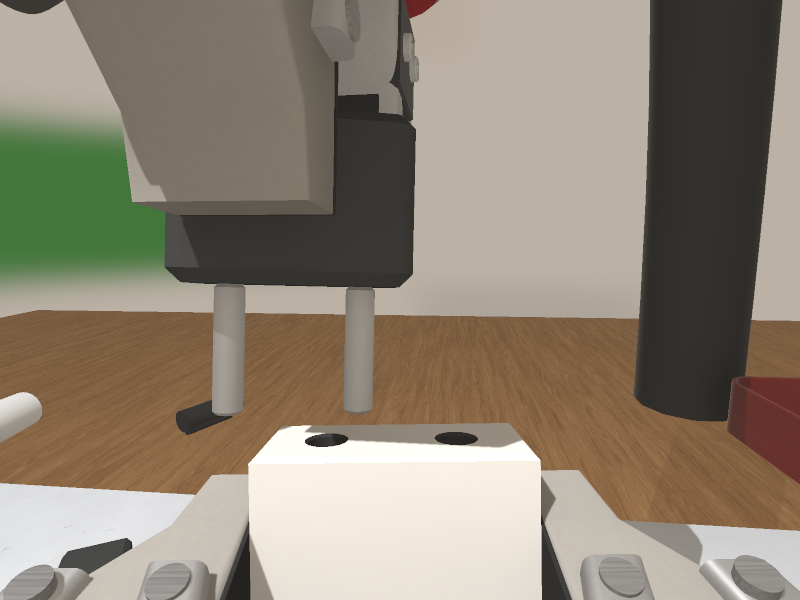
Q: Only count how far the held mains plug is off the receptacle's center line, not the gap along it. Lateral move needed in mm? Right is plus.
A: 14.2 mm
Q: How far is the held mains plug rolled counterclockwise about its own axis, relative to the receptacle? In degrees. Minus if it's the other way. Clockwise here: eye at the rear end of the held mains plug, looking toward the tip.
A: 8
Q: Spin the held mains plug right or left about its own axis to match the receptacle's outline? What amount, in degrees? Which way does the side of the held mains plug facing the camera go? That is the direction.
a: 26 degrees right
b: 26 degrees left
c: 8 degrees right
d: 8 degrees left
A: d
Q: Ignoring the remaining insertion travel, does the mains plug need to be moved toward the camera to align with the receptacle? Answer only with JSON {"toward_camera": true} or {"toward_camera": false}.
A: {"toward_camera": true}
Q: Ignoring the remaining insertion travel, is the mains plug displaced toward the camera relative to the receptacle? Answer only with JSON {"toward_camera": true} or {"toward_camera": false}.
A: {"toward_camera": false}
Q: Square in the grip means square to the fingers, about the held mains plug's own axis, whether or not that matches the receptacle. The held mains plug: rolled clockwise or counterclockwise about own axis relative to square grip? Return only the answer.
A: Counterclockwise
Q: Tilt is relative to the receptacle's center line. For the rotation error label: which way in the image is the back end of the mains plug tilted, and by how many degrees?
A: Right, 2°
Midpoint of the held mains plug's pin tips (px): (294, 412)
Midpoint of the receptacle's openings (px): (391, 439)
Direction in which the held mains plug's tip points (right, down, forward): [-0.02, 1.00, 0.01]
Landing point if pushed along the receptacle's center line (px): (294, 437)
